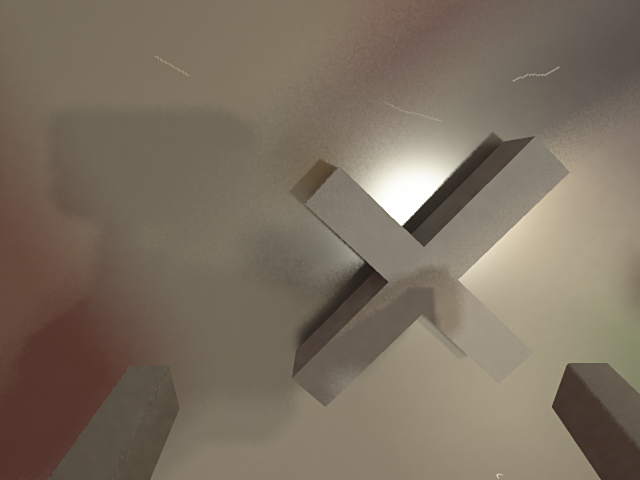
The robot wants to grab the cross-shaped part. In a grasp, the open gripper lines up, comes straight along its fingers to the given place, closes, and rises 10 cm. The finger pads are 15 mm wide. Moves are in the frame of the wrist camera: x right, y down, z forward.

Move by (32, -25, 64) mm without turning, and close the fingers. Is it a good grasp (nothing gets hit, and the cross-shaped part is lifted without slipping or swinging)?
Yes

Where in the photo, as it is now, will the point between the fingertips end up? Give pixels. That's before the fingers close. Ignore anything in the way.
(424, 264)

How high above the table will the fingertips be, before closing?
17 mm

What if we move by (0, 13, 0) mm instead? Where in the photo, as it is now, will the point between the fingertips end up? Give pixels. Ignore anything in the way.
(366, 442)

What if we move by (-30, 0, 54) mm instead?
(270, 331)
